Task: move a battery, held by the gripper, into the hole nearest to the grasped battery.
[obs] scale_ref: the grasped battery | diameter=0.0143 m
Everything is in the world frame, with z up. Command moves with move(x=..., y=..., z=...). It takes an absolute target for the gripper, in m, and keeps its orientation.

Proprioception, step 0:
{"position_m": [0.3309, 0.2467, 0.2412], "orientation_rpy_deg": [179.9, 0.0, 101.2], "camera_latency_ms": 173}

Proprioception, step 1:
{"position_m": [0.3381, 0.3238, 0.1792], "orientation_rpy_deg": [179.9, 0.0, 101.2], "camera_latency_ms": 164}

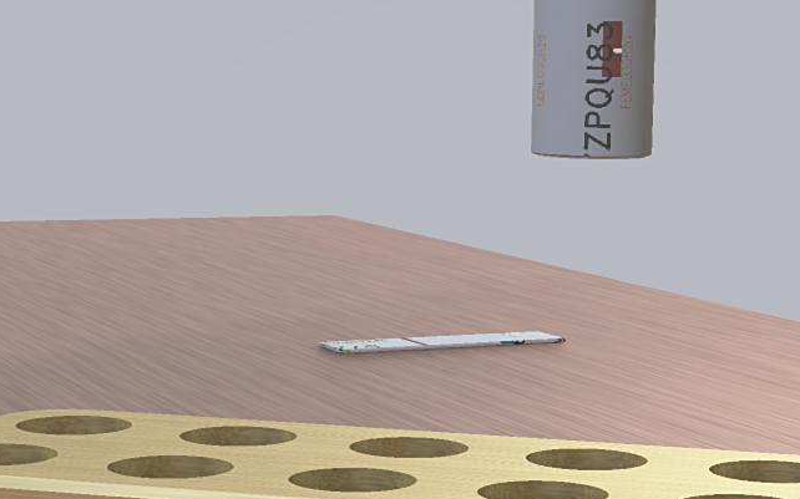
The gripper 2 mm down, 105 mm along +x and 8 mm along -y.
move(x=0.4431, y=0.3158, z=0.1772)
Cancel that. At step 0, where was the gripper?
[0.3309, 0.2467, 0.2412]
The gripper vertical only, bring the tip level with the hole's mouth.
move(x=0.3381, y=0.3238, z=0.1421)
